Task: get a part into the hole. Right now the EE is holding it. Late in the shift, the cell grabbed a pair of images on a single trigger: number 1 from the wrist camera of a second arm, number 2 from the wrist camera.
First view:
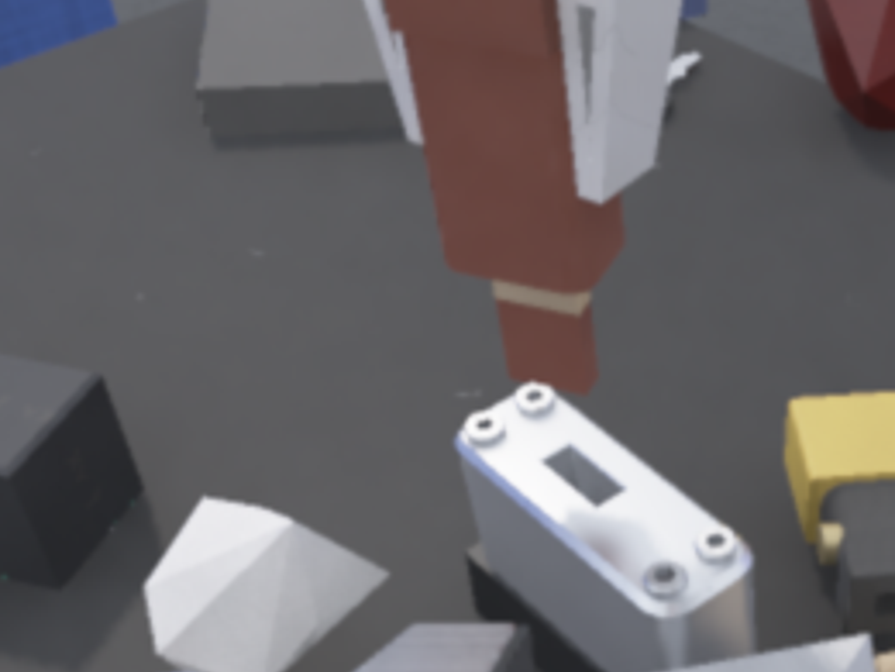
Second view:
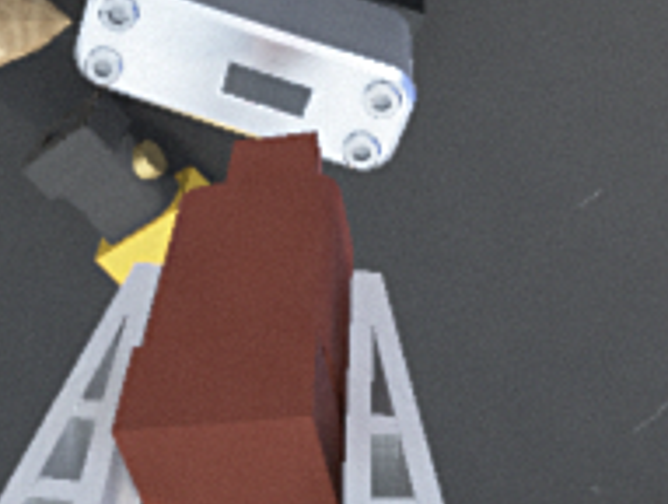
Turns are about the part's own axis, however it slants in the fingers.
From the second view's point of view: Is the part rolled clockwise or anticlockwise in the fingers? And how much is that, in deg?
11 degrees anticlockwise

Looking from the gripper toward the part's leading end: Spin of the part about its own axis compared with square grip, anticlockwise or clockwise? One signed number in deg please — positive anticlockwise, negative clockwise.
11

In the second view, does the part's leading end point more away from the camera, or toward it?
away

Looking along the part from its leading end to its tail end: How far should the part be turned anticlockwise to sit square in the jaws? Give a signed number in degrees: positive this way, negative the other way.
11

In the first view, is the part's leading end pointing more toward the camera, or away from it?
away
